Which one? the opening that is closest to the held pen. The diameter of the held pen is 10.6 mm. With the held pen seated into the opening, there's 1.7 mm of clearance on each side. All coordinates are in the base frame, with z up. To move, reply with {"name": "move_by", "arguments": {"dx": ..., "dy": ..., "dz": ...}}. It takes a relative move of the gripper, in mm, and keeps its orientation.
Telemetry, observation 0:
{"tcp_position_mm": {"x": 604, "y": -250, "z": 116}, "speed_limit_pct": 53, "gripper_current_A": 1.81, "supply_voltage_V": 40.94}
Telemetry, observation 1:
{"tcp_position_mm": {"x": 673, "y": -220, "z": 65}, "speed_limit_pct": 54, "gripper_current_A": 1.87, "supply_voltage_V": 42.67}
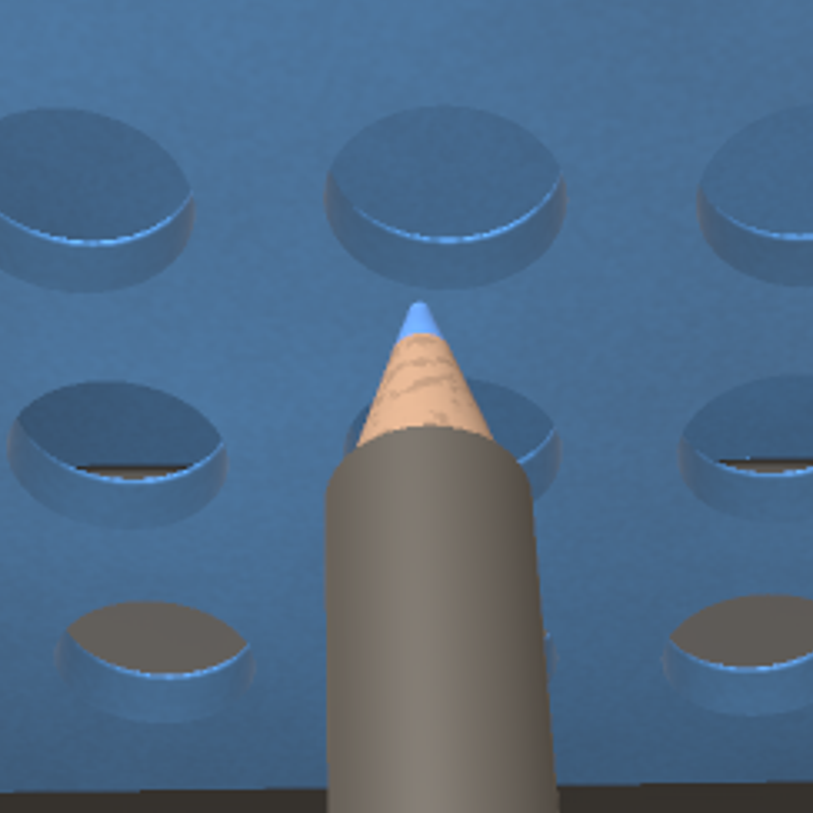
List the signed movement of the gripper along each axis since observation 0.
{"x": 69, "y": 30, "z": -51}
